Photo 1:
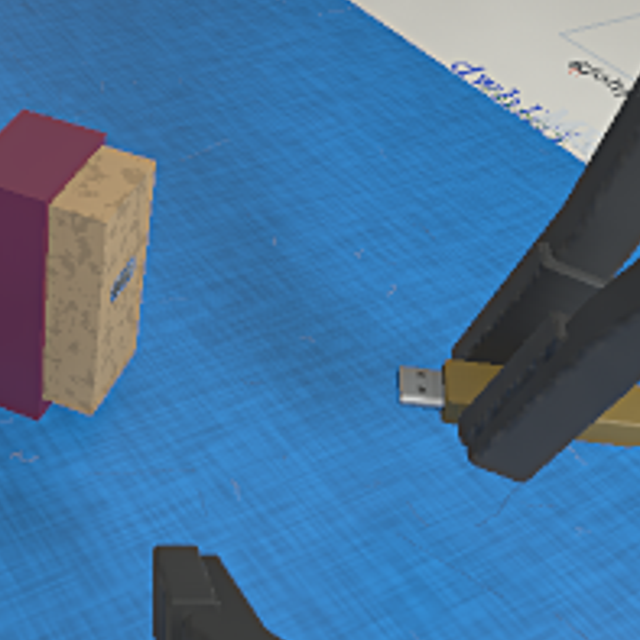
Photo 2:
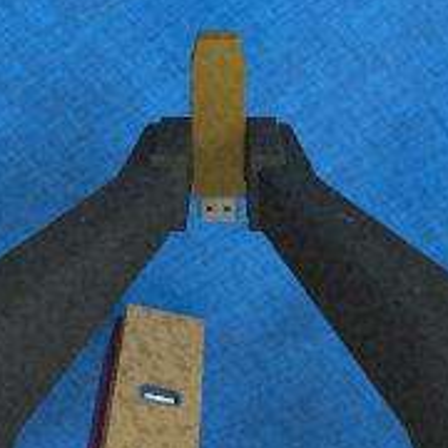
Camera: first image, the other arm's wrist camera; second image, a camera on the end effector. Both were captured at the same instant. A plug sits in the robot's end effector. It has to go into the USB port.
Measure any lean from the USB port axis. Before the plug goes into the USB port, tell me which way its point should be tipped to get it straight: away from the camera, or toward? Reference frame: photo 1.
Away
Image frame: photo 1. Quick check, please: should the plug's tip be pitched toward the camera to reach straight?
No
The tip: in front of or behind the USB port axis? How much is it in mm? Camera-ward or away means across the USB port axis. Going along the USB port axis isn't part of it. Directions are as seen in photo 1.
behind, 2.6 mm
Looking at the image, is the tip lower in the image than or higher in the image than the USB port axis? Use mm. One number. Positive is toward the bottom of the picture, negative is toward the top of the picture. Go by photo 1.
2.2
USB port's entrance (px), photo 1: [122, 279]
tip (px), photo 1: [398, 384]
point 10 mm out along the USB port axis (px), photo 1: [176, 296]
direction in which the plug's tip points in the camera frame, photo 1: [-0.99, -0.13, 0.10]
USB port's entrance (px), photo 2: [160, 395]
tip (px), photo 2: [218, 218]
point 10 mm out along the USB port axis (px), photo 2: [171, 364]
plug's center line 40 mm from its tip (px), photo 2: [217, 45]
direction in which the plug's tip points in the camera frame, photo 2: [0.00, 0.90, 0.44]
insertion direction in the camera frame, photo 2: [-0.28, 0.87, 0.41]
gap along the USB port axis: 49.2 mm
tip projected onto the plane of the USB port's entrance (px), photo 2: [159, 382]
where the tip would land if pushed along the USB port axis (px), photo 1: [122, 292]
